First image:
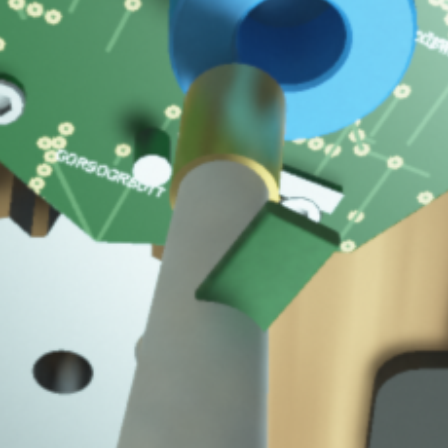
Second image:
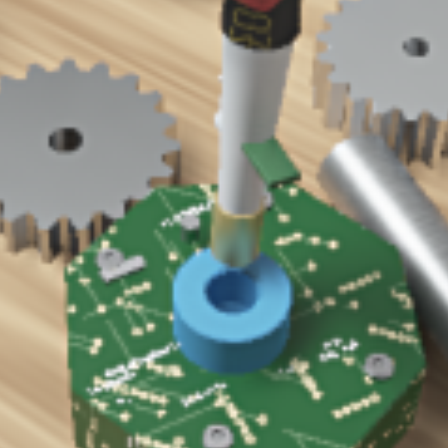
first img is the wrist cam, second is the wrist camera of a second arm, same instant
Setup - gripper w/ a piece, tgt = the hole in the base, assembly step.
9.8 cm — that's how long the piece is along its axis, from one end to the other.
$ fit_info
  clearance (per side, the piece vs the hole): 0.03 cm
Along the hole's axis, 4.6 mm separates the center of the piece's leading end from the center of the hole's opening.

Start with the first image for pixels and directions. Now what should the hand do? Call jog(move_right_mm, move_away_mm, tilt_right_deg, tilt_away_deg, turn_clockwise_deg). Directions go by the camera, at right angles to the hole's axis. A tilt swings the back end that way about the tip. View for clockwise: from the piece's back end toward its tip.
jog(5.0, -2.8, 5, 0, 0)
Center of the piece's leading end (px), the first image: (235, 104)
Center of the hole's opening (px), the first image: (291, 42)
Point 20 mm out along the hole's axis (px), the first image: (302, 183)
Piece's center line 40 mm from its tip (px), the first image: (193, 439)
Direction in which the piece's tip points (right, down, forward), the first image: [0.19, -0.71, 0.68]
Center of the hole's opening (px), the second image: (232, 291)
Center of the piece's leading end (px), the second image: (234, 249)
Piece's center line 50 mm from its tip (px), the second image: (259, 32)
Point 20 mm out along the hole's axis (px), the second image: (236, 220)
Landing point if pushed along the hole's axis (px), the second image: (233, 265)
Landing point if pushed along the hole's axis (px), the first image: (234, 74)

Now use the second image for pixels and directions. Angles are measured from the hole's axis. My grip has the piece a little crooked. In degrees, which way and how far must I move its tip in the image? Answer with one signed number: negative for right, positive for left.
-2°

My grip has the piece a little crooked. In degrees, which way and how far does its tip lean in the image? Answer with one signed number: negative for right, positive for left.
2°
